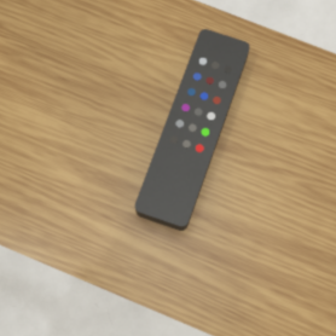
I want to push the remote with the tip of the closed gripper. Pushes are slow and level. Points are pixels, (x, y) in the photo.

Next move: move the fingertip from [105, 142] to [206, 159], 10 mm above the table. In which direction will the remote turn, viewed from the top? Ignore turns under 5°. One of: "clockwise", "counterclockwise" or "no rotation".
counterclockwise

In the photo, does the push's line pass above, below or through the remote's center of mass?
Below it

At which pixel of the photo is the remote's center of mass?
[193, 128]
